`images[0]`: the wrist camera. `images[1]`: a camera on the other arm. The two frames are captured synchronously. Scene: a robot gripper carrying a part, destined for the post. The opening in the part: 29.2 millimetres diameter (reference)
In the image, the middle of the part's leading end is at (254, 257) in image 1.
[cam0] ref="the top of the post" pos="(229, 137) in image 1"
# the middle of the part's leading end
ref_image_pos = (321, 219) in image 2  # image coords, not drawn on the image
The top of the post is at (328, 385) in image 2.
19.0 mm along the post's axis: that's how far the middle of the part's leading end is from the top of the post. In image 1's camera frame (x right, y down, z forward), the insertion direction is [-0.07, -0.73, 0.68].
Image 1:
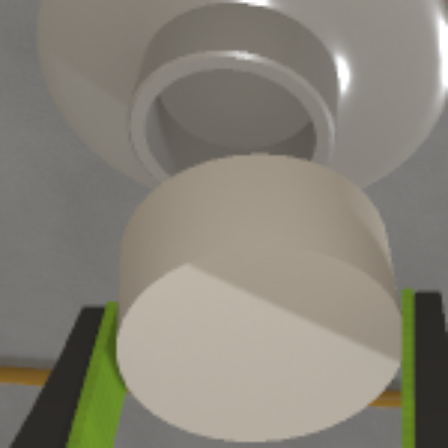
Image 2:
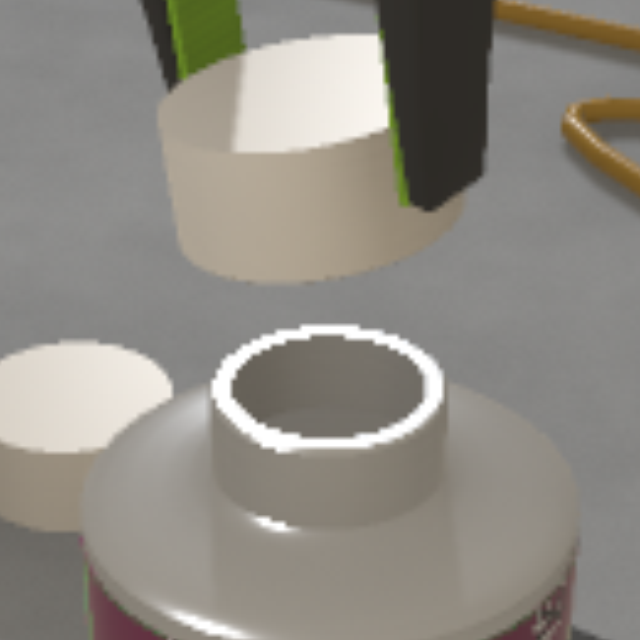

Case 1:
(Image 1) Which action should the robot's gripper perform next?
Tilt the part's back end 7° to the left and 5° further from the camera, pivoting on its leading end. Move the part 5 mm to the left and 2 mm nearer to the camera. Then guide it straight on.
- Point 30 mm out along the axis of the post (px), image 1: (203, 312)
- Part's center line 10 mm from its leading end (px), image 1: (258, 317)
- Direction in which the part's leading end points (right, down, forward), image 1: [-0.21, -0.68, 0.70]
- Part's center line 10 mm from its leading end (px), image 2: (309, 138)
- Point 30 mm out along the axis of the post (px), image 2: (330, 154)
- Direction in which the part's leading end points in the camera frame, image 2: [0.18, 0.82, 0.54]
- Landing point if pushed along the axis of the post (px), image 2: (320, 361)
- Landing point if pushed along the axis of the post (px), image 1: (267, 152)
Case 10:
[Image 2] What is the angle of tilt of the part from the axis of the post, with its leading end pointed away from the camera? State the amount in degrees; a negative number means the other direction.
-4
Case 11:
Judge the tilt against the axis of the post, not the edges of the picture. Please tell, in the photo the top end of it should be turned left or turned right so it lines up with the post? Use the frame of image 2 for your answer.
right
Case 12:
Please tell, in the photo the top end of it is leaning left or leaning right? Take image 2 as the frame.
left
